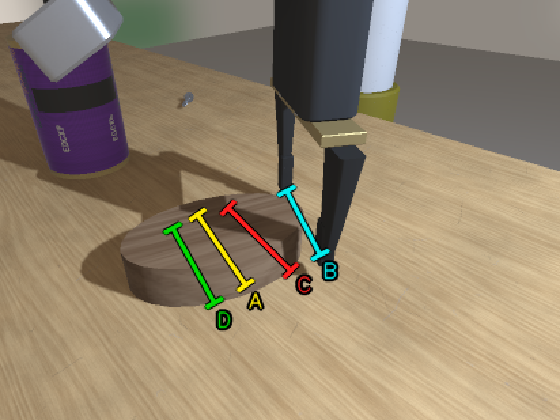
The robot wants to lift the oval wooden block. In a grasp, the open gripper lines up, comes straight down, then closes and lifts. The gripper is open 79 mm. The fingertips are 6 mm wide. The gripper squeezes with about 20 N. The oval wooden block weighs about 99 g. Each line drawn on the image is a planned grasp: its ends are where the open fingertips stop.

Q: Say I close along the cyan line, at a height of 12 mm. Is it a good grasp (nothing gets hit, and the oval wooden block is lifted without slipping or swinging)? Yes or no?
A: No
